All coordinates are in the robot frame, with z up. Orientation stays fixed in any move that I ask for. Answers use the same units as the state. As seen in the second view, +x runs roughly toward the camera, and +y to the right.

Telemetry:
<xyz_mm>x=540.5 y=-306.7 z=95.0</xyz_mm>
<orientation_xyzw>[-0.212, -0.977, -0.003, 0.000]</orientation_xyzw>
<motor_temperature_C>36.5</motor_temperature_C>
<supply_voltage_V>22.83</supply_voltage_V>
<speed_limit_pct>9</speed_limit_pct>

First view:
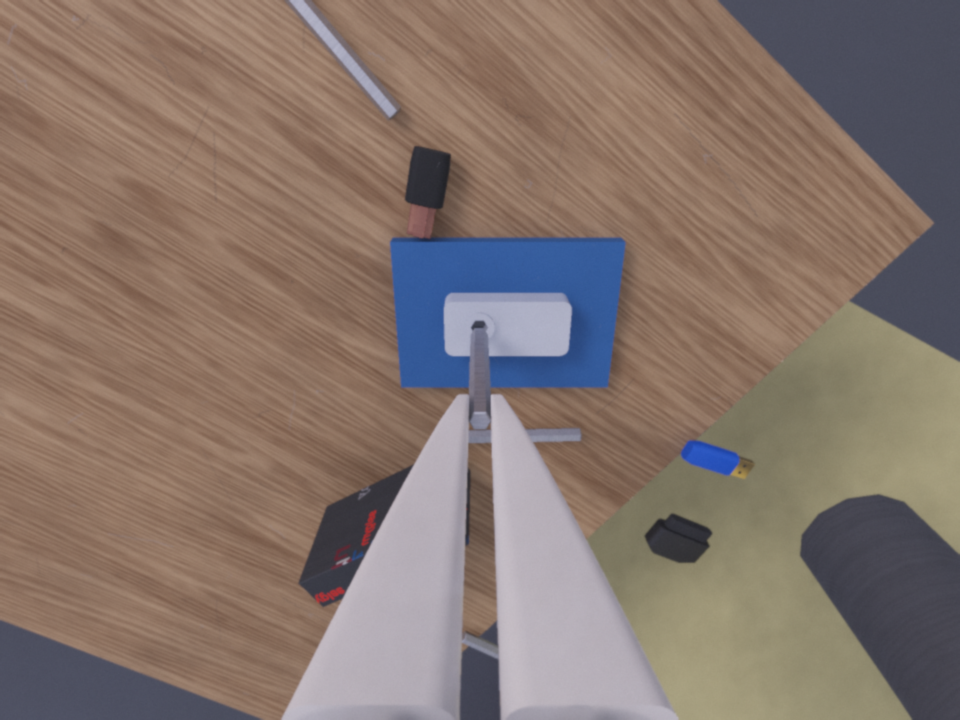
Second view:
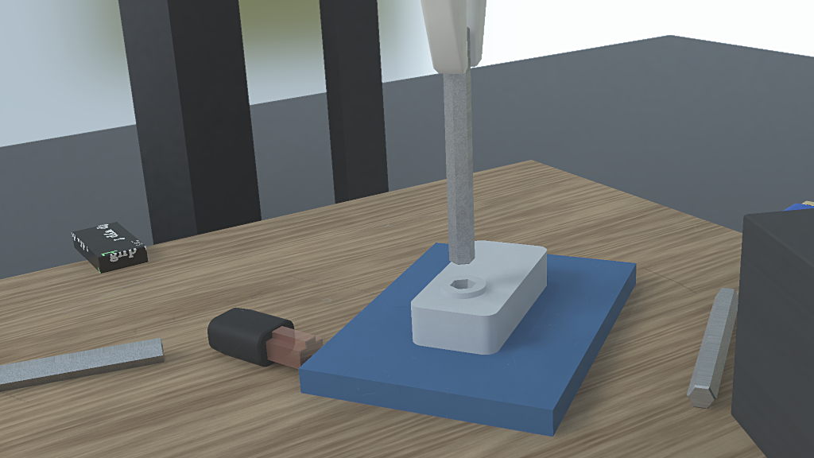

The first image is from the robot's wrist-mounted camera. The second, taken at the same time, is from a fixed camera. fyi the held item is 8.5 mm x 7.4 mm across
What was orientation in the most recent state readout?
[-0.212, -0.977, -0.003, 0.000]
